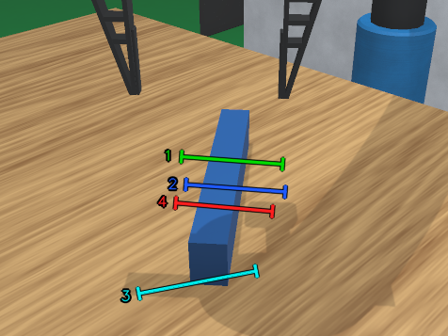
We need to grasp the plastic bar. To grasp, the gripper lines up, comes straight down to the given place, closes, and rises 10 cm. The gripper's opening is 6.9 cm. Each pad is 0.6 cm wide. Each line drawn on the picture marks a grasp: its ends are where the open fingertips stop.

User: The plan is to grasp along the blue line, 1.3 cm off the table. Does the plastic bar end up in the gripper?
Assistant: Yes.
